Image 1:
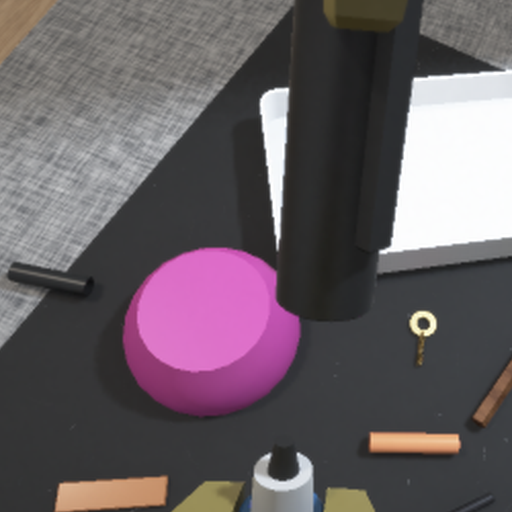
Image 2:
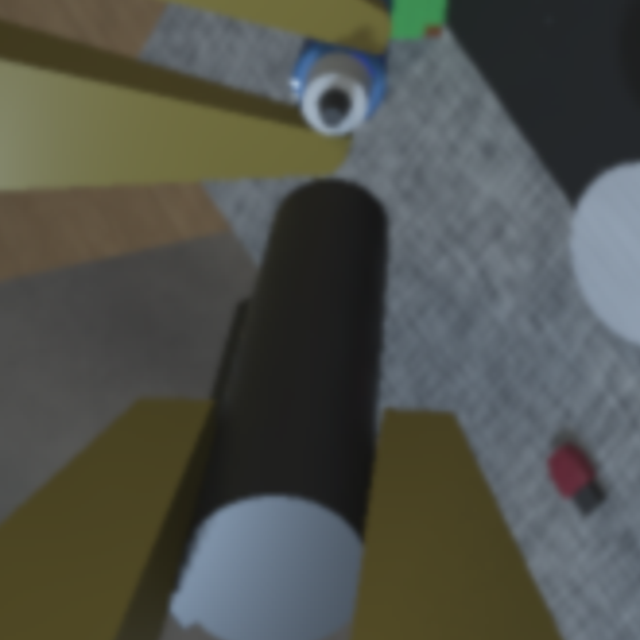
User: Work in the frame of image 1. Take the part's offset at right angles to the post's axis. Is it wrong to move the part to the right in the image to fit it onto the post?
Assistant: Yes
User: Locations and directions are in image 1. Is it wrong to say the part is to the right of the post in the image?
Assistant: No
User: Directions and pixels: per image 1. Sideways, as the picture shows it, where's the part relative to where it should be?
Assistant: Too far right
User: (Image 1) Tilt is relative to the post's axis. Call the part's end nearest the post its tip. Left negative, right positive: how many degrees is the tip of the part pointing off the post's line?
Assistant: -2°
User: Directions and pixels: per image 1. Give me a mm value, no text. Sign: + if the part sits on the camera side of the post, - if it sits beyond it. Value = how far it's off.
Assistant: -2.6
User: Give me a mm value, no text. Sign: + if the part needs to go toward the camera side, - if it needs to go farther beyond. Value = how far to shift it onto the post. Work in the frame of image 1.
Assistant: 2.6
